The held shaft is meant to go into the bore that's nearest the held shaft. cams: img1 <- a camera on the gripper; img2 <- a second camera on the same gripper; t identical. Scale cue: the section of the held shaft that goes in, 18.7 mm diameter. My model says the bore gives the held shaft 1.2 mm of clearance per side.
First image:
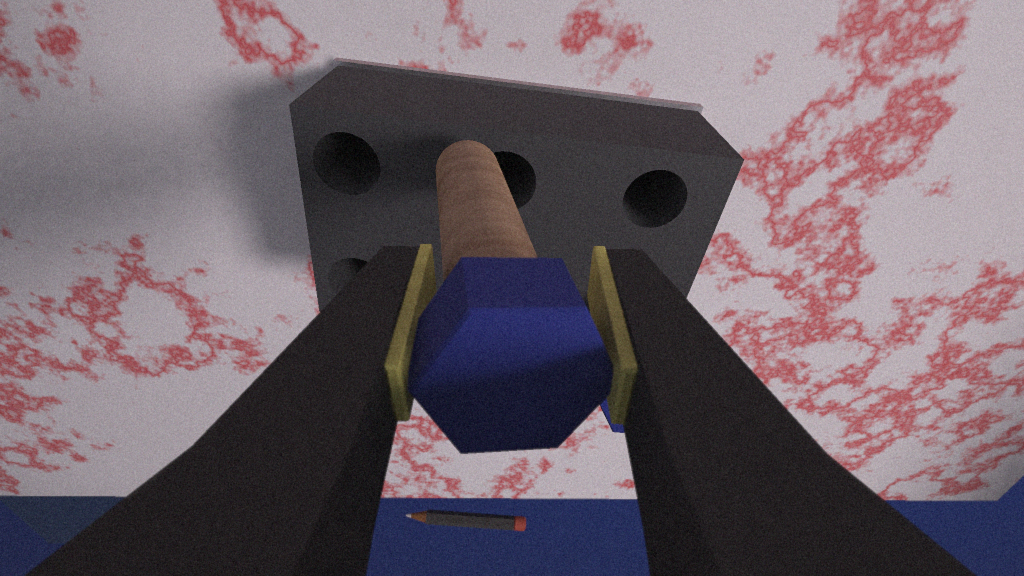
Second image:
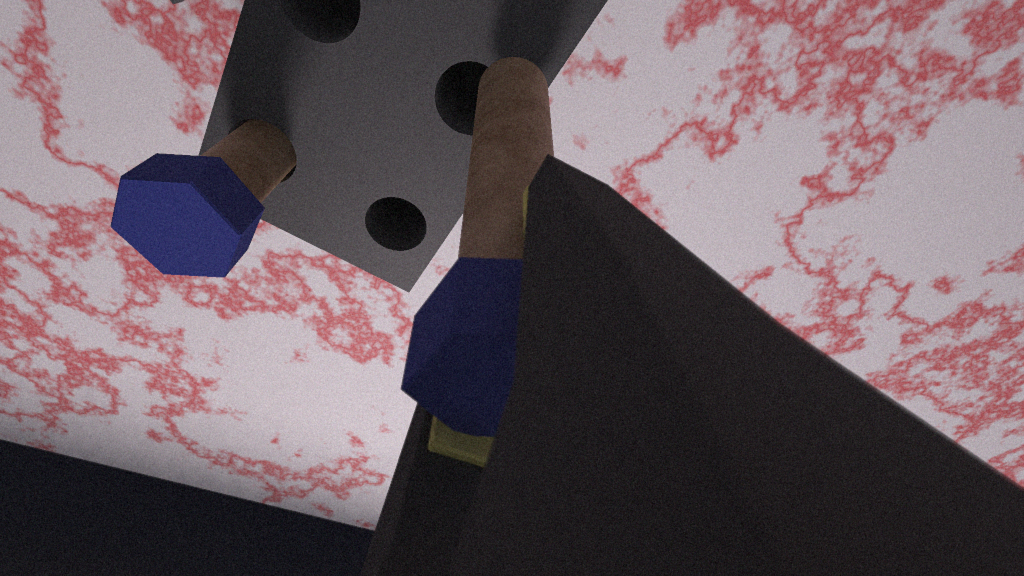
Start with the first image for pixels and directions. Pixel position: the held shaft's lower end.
(467, 172)
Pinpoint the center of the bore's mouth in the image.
(503, 182)
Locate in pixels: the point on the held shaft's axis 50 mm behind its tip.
(485, 248)
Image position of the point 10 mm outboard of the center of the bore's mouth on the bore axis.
(503, 196)
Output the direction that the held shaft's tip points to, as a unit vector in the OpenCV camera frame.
[-0.15, -0.52, 0.84]
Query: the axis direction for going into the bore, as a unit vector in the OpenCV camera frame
[0.01, -0.59, 0.80]
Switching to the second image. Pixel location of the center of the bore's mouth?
(470, 99)
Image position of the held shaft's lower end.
(513, 92)
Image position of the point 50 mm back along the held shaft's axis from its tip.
(511, 207)
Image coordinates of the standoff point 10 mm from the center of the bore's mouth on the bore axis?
(468, 110)
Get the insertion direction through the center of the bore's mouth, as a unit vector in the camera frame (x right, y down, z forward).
[0.01, -0.59, 0.80]
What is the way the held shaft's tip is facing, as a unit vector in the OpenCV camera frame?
[0.01, -0.73, 0.68]
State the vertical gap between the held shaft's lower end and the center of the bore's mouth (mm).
12.1 mm
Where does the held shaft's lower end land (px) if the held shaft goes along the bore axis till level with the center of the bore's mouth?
(513, 81)
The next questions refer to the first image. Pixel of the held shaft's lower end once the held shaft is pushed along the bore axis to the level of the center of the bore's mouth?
(470, 156)
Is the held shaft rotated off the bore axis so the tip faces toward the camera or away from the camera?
away
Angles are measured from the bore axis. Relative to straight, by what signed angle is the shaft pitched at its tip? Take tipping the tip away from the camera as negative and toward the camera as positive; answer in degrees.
-6°
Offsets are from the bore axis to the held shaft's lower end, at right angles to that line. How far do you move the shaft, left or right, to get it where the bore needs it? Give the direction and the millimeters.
11.5 mm right
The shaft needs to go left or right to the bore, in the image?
Right
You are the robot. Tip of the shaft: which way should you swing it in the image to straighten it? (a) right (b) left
a
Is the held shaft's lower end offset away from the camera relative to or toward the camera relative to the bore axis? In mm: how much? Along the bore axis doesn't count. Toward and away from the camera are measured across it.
toward, 7.3 mm
